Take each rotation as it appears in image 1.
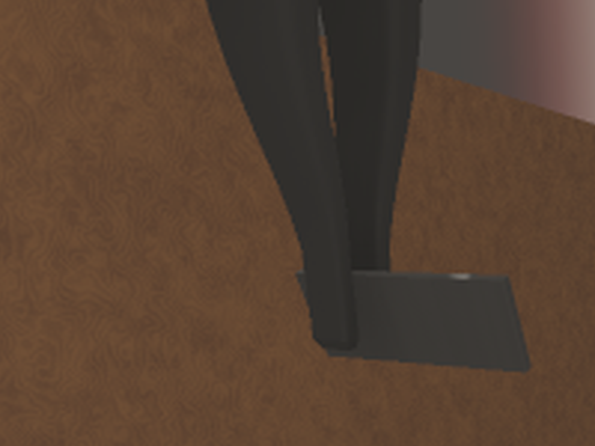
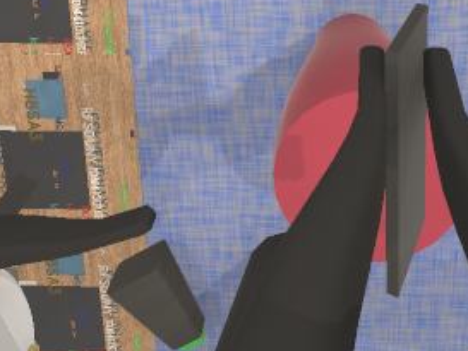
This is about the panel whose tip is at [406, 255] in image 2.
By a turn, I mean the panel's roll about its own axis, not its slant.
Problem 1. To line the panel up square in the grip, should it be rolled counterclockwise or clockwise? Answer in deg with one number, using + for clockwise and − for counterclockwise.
19.9

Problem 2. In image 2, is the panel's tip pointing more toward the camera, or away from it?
away
